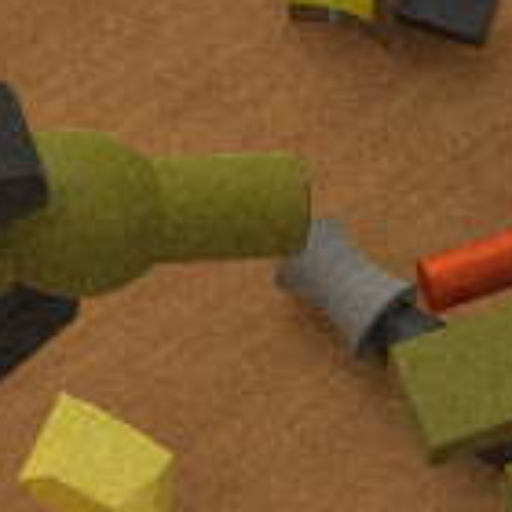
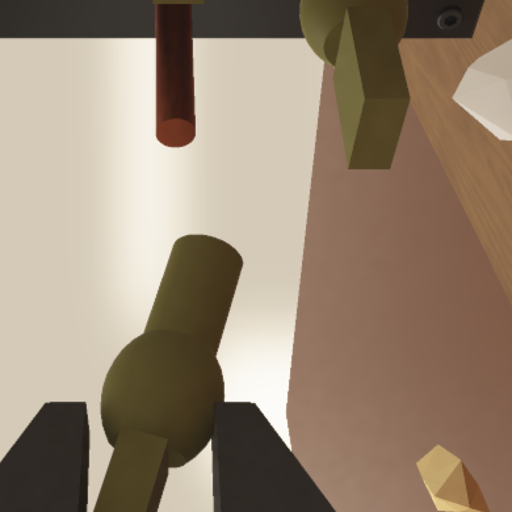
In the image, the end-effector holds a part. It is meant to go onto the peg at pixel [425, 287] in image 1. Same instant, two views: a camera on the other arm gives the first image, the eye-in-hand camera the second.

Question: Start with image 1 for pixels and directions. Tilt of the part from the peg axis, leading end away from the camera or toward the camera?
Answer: away

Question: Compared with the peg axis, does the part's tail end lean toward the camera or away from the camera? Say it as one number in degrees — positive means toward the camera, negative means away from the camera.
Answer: 12

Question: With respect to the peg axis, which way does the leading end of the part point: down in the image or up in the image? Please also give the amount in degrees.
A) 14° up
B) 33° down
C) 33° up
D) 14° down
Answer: D

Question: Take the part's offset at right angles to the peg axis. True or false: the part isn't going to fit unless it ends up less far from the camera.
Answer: True
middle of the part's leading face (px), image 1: [294, 204]
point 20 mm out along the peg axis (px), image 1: [224, 356]
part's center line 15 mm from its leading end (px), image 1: [145, 211]
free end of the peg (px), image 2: [175, 133]
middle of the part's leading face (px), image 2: [208, 253]
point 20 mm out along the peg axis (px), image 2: [177, 258]
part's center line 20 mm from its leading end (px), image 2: [166, 386]
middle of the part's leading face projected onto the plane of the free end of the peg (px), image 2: [206, 210]
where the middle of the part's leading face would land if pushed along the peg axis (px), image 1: [367, 180]
